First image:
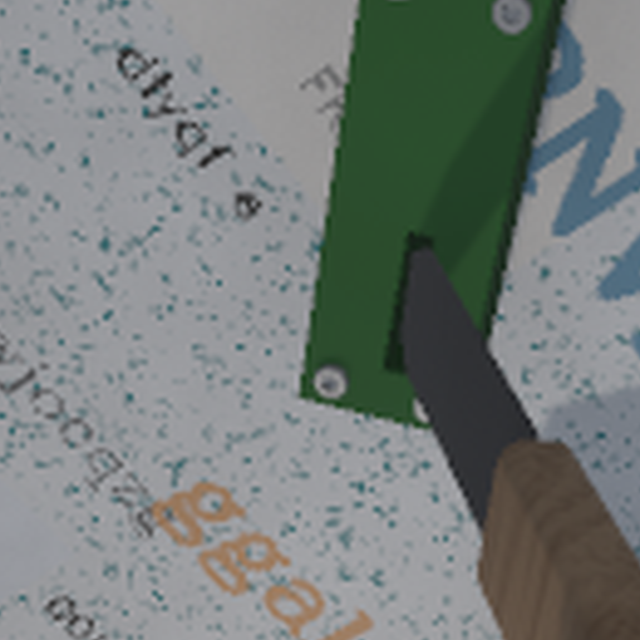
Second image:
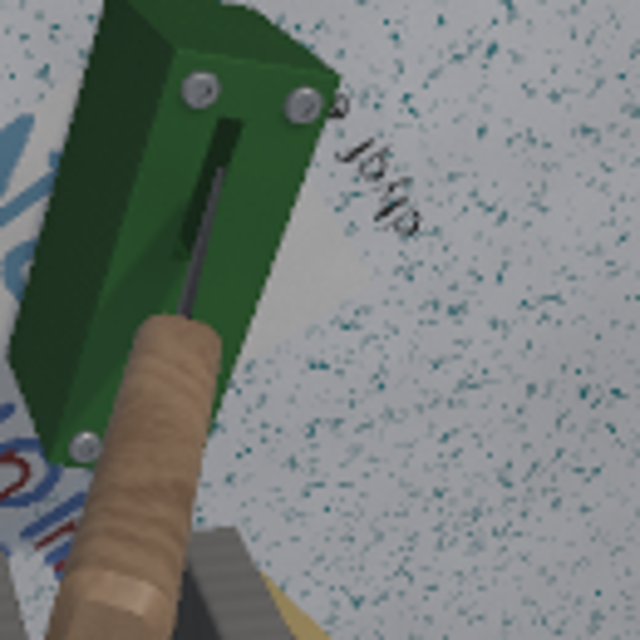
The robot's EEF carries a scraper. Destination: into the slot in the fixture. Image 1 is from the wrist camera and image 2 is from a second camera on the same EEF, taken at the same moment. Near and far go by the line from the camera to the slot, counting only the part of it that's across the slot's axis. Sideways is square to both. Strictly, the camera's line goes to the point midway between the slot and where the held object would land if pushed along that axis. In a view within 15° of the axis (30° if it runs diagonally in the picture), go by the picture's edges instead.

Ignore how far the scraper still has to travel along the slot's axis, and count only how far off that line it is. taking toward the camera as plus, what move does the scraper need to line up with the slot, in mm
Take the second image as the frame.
+2.1 mm
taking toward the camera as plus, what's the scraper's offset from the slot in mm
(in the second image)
-2.1 mm
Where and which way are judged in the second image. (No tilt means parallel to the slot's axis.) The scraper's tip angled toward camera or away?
away
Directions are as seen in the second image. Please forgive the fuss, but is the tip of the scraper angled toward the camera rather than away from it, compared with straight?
No
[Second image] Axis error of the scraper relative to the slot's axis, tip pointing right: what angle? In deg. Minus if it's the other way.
15
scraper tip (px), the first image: (408, 293)
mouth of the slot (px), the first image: (408, 305)
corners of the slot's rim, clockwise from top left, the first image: (408, 232), (434, 239), (408, 375), (382, 369)
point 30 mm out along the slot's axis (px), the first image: (371, 376)
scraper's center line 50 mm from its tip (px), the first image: (483, 438)
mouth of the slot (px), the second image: (207, 192)
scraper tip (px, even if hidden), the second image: (206, 216)
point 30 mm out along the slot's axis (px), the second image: (270, 268)
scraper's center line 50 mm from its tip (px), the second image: (178, 334)
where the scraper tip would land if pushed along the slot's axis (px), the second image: (202, 210)
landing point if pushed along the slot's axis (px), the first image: (411, 288)
